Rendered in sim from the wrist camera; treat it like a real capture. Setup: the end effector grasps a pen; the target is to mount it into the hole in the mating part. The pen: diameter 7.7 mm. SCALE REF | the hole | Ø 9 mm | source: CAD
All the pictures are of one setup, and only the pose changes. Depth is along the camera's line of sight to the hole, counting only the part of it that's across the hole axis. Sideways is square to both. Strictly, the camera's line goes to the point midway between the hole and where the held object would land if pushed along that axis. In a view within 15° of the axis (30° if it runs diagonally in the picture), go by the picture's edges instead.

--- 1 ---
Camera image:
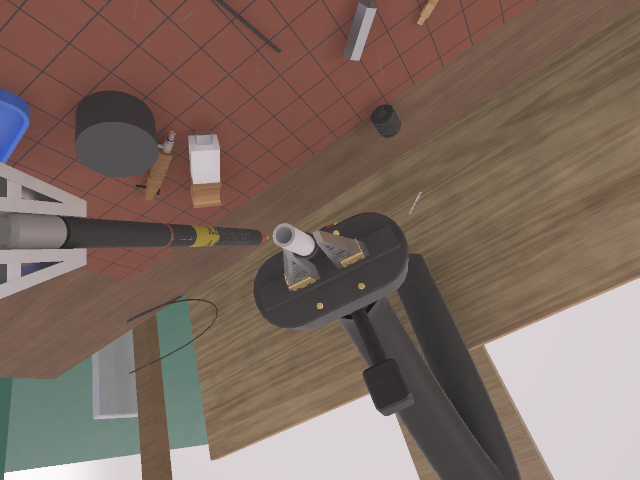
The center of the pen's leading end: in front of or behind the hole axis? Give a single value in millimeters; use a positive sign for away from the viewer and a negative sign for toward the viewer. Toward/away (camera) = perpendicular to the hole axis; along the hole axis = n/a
4.5
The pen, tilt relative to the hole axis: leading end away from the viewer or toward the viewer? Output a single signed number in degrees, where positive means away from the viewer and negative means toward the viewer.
4
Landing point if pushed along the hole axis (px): (272, 239)
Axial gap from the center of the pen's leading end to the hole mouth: 5.3 mm

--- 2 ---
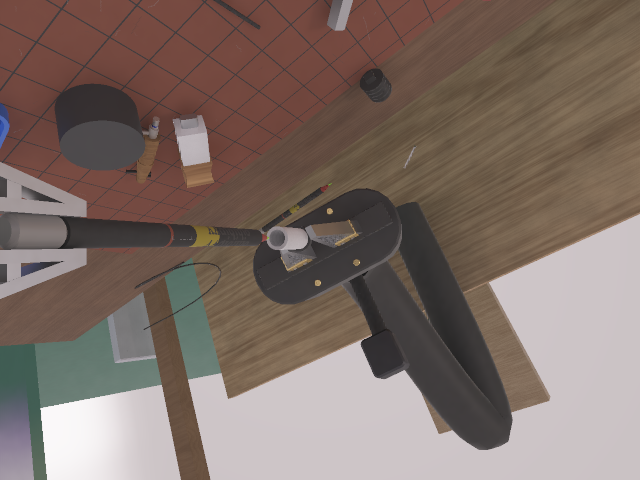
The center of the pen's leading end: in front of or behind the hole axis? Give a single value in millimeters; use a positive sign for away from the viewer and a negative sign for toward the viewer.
0.0
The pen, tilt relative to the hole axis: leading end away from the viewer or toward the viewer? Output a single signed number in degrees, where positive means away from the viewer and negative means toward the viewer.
0
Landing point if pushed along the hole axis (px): (277, 238)
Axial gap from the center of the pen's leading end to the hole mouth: 10.3 mm

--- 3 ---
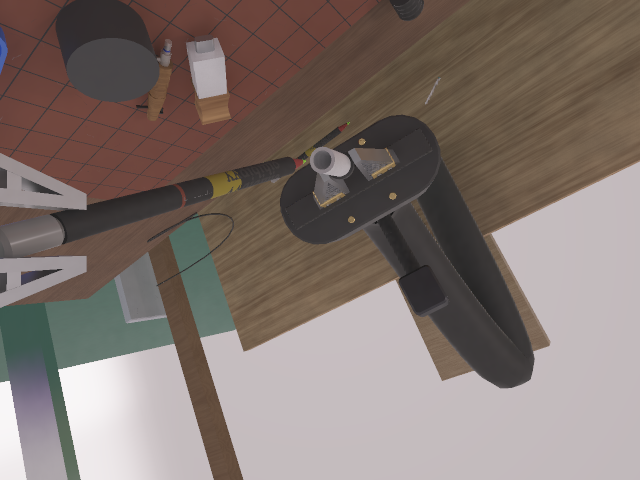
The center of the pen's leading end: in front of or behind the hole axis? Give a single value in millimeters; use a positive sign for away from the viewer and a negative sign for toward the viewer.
6.2
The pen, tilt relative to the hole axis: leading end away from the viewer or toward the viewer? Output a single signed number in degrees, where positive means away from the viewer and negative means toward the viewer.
-8
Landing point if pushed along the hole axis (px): (309, 161)
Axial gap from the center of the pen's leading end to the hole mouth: 5.2 mm

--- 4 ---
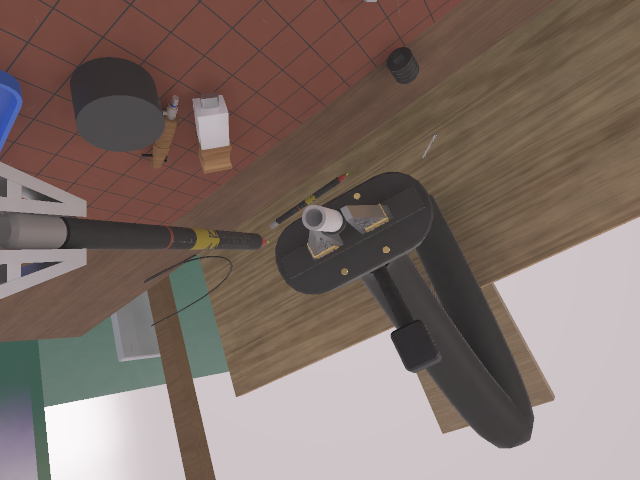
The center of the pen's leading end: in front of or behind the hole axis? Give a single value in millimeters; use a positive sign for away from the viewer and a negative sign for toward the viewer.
22.6
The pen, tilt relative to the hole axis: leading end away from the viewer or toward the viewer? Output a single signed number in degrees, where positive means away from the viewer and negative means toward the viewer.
0
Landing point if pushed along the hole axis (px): (270, 242)
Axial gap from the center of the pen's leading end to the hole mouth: 1.6 mm

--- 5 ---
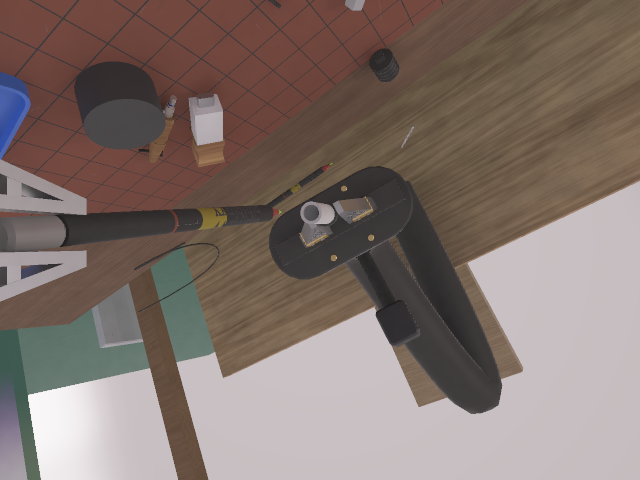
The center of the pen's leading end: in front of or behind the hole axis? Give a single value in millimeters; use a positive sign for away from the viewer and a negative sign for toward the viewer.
7.8
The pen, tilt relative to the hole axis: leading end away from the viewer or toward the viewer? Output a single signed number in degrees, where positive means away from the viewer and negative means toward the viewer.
-7
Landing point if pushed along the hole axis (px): (297, 213)
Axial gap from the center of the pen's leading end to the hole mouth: 26.6 mm

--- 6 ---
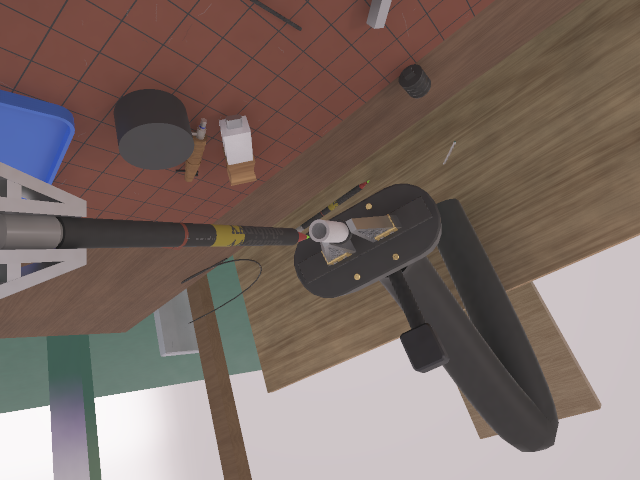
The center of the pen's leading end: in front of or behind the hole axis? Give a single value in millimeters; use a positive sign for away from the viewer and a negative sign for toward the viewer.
-6.9
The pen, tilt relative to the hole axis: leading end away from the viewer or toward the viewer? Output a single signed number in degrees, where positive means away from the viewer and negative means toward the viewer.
-7
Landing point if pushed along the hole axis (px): (330, 237)
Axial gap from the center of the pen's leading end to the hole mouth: 27.3 mm

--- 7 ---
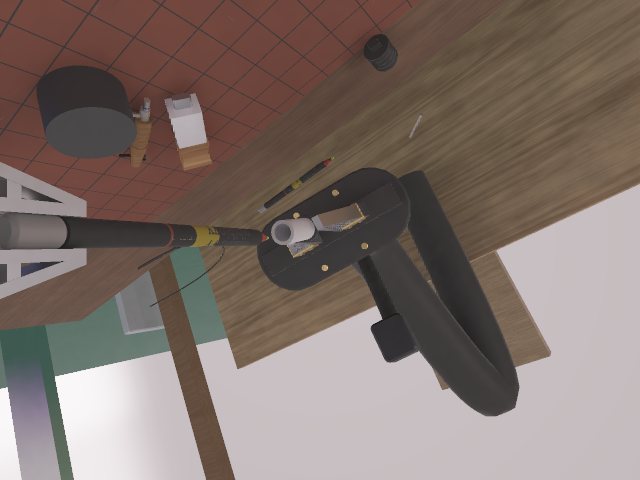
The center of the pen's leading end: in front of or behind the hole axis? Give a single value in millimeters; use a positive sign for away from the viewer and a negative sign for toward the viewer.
8.1
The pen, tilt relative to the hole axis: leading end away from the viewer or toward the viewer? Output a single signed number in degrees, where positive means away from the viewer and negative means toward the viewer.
1
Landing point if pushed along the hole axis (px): (268, 237)
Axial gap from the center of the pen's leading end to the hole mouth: 0.2 mm

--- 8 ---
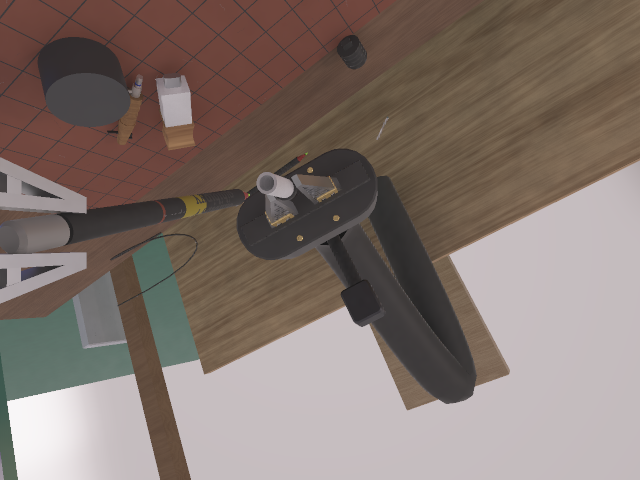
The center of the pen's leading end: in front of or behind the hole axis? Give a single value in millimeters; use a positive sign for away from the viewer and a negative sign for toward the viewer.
-2.7
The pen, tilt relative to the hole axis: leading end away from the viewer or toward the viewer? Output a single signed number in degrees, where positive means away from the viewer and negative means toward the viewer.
3
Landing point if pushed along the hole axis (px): (267, 198)
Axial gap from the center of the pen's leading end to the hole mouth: 25.1 mm
